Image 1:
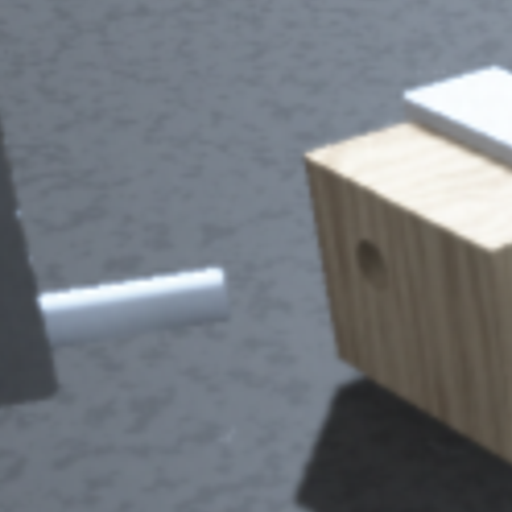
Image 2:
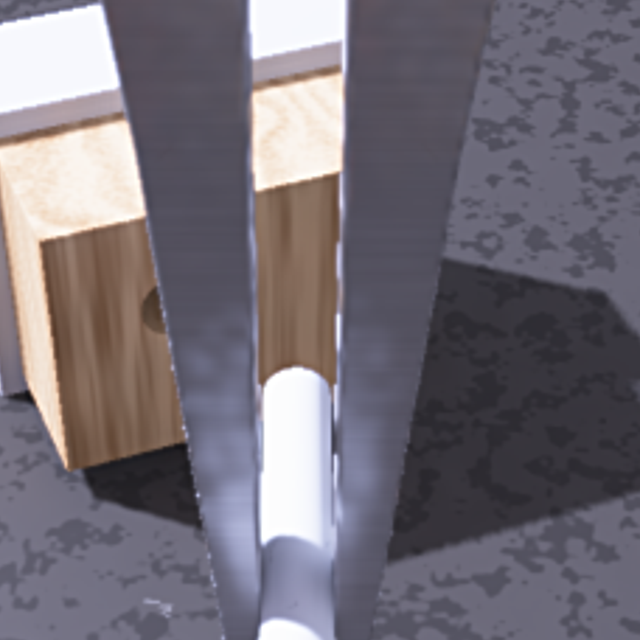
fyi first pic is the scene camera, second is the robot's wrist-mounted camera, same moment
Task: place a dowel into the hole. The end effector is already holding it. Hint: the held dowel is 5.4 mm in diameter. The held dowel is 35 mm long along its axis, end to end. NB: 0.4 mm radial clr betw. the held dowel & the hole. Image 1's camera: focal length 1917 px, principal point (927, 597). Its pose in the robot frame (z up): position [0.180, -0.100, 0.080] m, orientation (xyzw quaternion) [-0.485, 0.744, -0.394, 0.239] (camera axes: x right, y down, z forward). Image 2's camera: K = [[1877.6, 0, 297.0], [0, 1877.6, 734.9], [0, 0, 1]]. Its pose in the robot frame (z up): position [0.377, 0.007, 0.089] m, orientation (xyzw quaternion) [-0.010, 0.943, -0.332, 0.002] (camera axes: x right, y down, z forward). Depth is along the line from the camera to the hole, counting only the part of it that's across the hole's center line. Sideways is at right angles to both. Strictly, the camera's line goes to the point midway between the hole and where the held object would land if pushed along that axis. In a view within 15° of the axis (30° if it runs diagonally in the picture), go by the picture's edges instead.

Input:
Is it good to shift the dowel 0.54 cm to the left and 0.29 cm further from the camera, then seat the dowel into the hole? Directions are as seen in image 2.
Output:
Not yet. Swing the dowel's tail end 20° to the right and 9° further from the camera, pivoting on its tip. Then make that move, and push it straight in.
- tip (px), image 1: (225, 295)
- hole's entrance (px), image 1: (372, 266)
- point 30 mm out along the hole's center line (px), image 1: (130, 351)
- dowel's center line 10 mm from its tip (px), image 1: (125, 310)
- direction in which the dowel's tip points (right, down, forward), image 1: [0.90, -0.22, 0.38]
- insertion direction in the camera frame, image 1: [0.68, -0.41, 0.61]
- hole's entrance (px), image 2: (174, 305)
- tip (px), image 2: (297, 395)
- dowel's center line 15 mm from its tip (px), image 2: (297, 523)
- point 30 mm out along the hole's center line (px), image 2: (296, 526)
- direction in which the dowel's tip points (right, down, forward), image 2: [0.00, -0.77, 0.63]
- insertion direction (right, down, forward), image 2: [-0.37, -0.73, 0.58]
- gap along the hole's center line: 2.03 cm
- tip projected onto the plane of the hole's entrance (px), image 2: (213, 253)
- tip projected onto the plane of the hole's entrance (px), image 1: (387, 239)
